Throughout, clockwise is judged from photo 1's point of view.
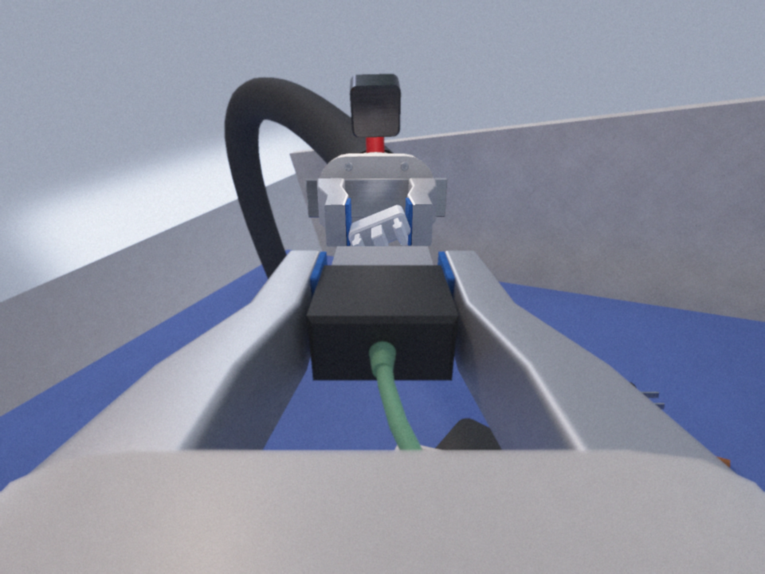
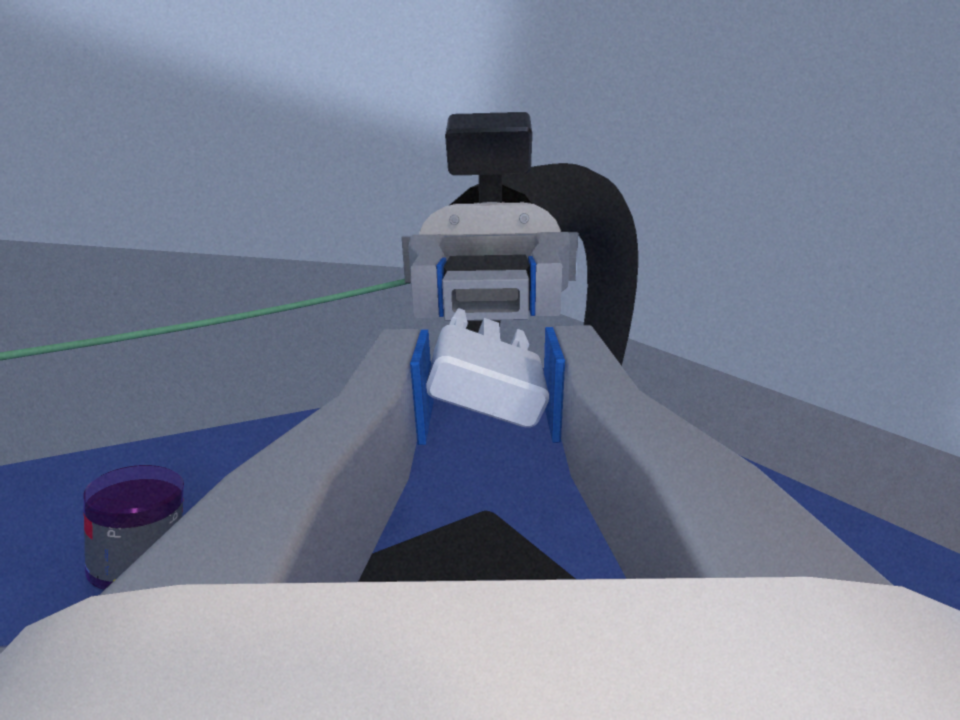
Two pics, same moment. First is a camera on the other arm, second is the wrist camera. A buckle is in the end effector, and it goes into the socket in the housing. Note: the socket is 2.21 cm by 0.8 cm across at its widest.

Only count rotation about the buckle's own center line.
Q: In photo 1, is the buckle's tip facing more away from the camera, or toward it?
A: toward
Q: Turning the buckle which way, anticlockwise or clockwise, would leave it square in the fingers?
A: clockwise
